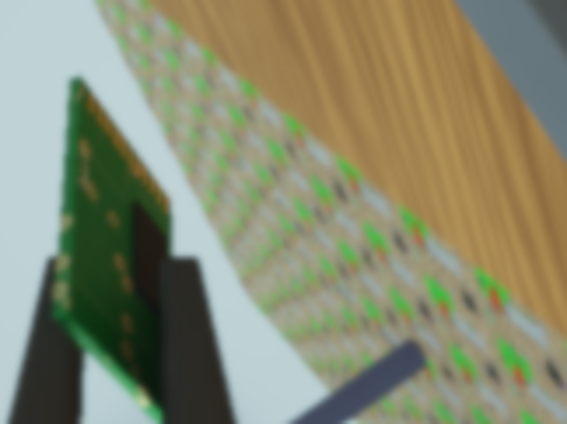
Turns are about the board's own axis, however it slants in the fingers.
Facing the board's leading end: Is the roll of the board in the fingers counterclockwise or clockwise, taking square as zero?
Clockwise
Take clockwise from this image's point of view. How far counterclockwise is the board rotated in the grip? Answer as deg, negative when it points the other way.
27.8
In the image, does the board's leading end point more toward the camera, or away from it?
Away
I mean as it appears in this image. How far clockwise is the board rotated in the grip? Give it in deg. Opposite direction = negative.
-27.8
